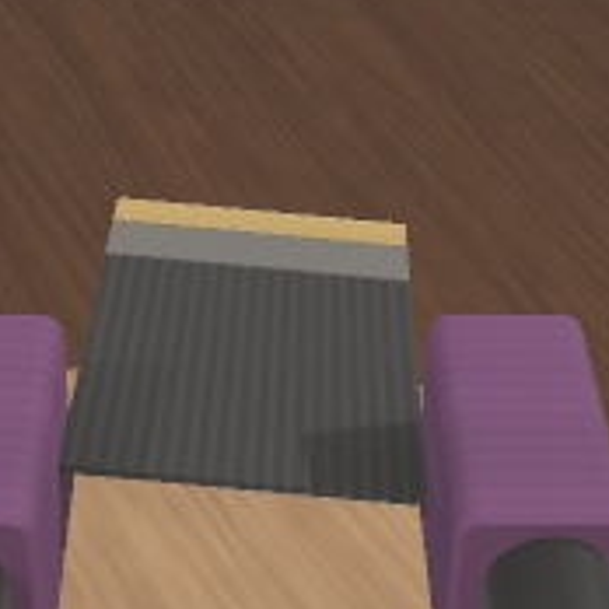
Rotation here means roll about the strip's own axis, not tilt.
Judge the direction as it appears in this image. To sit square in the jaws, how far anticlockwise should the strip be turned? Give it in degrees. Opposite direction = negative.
5
